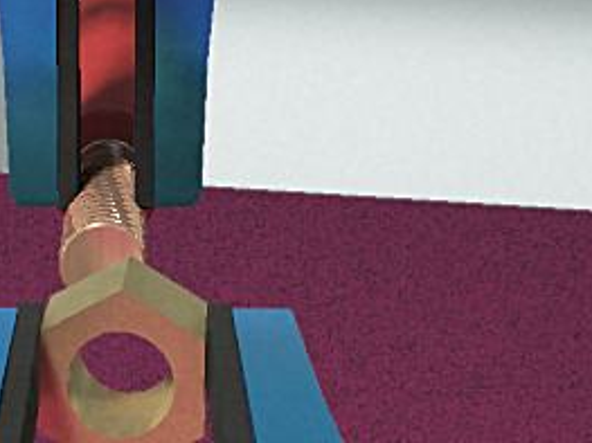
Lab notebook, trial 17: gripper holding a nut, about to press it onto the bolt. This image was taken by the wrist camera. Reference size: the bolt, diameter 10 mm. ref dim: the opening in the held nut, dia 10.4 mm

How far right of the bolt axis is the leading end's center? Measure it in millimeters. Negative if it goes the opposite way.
3.0
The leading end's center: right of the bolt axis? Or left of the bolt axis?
right
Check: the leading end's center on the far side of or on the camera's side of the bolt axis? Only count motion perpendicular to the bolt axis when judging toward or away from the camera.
far side
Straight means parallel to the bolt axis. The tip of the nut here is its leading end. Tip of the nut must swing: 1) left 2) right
1
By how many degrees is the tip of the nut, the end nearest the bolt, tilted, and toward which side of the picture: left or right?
5° to the right
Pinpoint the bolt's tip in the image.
(102, 265)
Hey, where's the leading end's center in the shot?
(128, 343)
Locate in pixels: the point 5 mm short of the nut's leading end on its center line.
(123, 367)
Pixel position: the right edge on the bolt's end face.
(145, 266)
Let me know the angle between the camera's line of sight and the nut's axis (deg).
26°
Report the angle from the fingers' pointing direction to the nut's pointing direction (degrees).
5°
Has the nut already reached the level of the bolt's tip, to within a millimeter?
no
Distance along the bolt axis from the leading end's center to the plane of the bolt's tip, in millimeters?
12.1 mm
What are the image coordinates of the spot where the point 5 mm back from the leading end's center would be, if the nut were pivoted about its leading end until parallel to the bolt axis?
(128, 367)
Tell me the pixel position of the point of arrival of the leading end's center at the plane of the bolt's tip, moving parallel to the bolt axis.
(128, 291)
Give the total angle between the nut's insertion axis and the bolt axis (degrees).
5°
